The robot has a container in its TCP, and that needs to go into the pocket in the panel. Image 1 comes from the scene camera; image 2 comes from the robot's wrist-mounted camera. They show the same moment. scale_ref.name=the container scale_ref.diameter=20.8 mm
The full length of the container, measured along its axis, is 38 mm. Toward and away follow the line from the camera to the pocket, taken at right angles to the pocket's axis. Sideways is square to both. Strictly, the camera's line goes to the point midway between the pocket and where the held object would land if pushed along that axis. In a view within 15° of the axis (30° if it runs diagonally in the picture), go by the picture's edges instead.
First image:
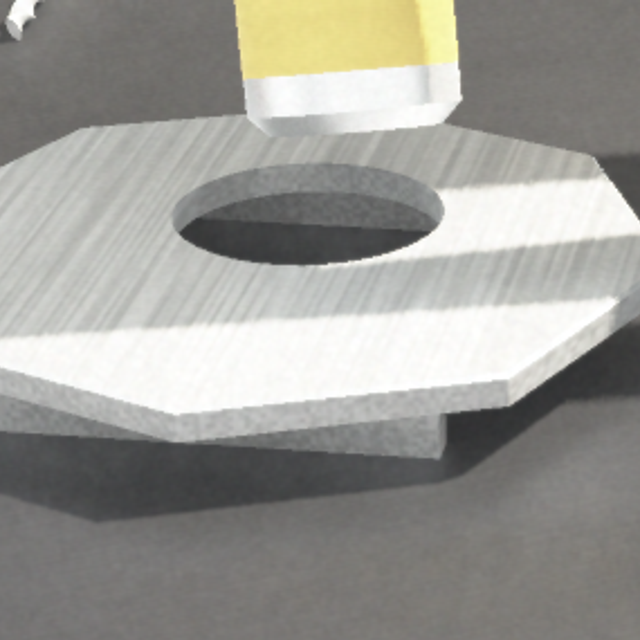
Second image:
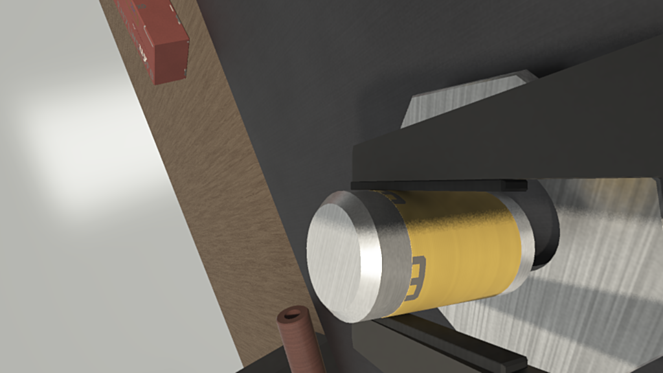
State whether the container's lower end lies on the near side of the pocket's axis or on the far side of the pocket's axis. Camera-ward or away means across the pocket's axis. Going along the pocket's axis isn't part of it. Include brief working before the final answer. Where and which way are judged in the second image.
The second image: leading end at [494, 241], pocket at [500, 215]
The first image: leading end at [356, 129], pocket at [308, 212]
Let g be the gap along the axis, d the offset away from the second image's camera, and s the offset downward in the second image
s ≈ 3.9 mm
In the second image it looks 3.8 mm out along the axis: 0.7 g + 0.71 d - 0.02 s = 3.8
In the first image it looks 7.8 mm out along the axis: 0.93 g - 0.23 d - 0.29 s = 7.8
Solving: g = 8.8 mm, d = -3.2 mm
Answer: Near side
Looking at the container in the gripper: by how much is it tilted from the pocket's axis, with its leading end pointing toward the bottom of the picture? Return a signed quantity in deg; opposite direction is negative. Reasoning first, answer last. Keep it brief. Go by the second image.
Leading end at [494, 241]
30 mm back along its center line: [373, 252]
If it were straight, that would be at [380, 310]
The difference has a component of 52.7 px toward the top of the picture
At about 6.12 px/mm, that's 52.7 / 6.12 = 8.6 mm
Its rear end leans asin(8.6 / 30) = 17° that way, so its leading end points toward the bottom of the picture
Answer: 17
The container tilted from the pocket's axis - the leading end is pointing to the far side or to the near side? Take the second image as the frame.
Far side
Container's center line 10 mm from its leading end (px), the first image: [346, 25]
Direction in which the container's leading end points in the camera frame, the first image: [0.08, 0.98, 0.16]
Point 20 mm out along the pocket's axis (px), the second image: [436, 251]
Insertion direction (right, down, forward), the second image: [0.82, -0.33, 0.48]
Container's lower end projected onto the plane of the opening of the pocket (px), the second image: [521, 225]
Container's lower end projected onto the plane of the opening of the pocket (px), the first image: [359, 214]
